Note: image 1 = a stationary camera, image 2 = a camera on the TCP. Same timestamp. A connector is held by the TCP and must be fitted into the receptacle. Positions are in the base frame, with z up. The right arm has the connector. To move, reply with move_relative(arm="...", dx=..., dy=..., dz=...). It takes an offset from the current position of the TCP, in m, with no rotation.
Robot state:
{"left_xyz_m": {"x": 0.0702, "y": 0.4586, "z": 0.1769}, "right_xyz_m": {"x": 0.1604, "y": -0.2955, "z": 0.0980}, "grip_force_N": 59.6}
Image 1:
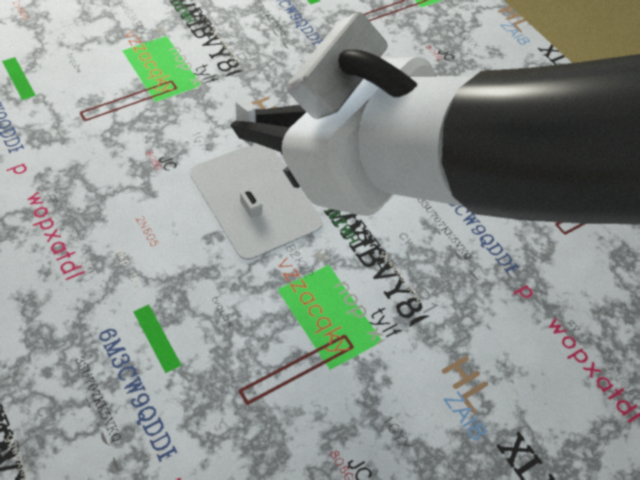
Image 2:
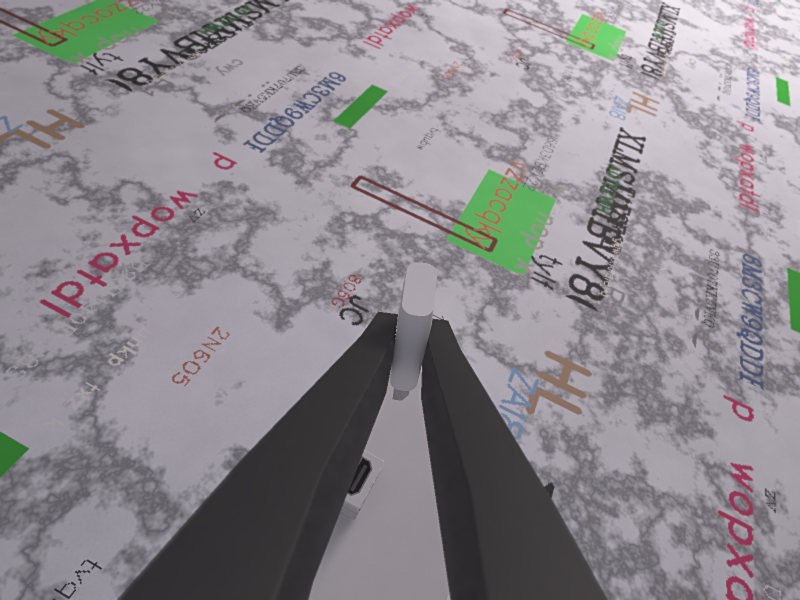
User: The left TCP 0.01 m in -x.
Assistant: move_relative(arm="left", dx=-0.0100, dy=0.0000, dz=0.0000)
